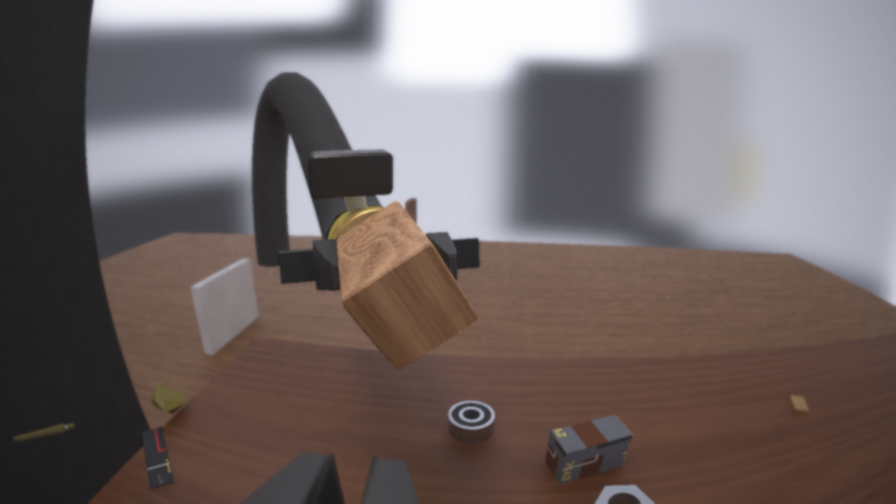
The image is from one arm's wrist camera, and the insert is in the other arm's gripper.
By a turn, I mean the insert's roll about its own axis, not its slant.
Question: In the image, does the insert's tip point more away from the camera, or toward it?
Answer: toward
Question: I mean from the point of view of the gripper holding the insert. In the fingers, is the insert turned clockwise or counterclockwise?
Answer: clockwise
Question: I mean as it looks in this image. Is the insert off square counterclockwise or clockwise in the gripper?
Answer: counterclockwise
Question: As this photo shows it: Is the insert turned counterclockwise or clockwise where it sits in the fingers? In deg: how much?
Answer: 31.4° counterclockwise
